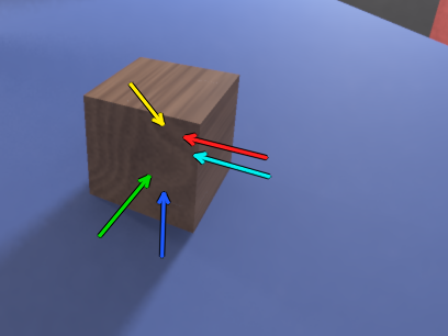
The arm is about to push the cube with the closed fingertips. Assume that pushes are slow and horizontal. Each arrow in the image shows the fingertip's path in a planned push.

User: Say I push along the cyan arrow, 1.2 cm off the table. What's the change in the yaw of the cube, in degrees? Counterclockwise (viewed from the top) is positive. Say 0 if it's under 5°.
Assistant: 18
